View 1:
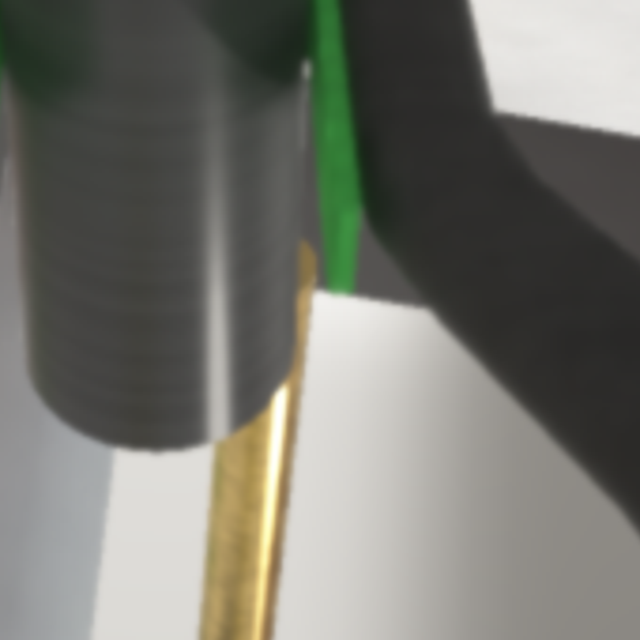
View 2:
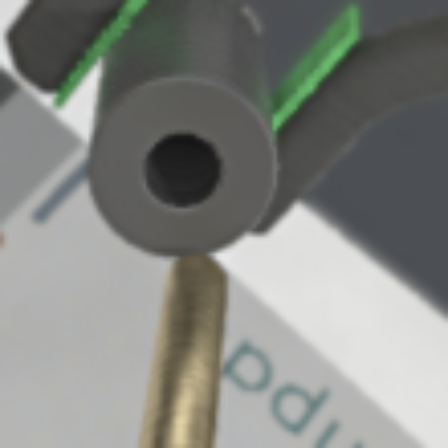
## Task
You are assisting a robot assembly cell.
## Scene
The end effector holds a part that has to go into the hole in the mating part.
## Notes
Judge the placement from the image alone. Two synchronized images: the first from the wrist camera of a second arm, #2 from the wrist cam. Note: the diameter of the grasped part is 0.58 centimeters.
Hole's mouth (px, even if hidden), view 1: [159, 337]
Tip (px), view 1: [272, 261]
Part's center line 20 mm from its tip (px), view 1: [252, 468]
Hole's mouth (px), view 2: [182, 172]
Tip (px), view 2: [196, 283]
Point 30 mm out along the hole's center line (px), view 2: [181, 326]
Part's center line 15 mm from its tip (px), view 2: [187, 360]
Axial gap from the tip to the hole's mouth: 1.0 mm
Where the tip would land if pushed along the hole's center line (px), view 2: [196, 279]
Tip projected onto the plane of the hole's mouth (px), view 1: [272, 249]
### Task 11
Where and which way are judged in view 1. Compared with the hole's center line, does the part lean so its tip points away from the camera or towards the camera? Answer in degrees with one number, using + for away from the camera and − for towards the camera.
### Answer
-2
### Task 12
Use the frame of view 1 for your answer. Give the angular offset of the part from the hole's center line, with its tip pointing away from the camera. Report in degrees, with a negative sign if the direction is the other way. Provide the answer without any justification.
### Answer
-2
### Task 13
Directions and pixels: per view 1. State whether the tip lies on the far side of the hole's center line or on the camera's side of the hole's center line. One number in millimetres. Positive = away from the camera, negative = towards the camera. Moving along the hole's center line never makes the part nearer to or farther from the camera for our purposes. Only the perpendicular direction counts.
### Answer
+7.2
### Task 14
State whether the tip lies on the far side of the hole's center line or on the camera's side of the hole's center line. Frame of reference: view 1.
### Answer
Far side
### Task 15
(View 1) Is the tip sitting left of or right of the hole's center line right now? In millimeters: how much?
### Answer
7.0 mm right
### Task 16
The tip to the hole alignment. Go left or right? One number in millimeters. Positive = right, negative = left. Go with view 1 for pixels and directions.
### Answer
-7.0
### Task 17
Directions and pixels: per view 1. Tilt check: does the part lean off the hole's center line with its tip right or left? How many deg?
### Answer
3° right
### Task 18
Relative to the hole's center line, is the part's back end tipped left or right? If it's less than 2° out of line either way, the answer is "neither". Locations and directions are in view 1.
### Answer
Left
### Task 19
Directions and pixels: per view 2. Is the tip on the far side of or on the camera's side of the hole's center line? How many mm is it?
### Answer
9.9 mm to the far side
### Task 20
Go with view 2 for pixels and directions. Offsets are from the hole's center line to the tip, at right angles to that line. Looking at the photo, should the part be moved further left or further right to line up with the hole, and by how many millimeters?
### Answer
Further left, 1.2 mm
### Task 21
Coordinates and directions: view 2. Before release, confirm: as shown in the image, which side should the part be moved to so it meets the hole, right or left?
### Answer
Left
